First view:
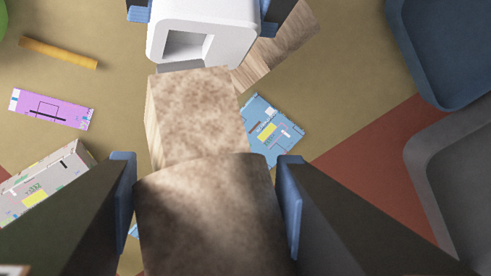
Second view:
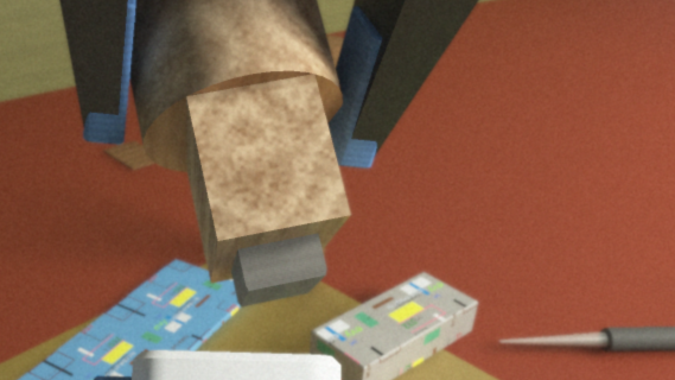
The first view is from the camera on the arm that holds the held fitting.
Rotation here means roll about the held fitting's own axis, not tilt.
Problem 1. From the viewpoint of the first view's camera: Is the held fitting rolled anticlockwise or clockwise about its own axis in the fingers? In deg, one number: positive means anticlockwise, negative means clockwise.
-8.5
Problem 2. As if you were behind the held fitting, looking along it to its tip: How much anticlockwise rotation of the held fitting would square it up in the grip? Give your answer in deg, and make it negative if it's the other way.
+8.5
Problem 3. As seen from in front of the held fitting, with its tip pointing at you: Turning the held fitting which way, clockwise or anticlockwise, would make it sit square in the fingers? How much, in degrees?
8.5° clockwise
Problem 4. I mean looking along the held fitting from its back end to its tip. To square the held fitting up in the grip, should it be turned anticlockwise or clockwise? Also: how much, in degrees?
8.5° anticlockwise
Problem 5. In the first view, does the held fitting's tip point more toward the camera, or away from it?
away
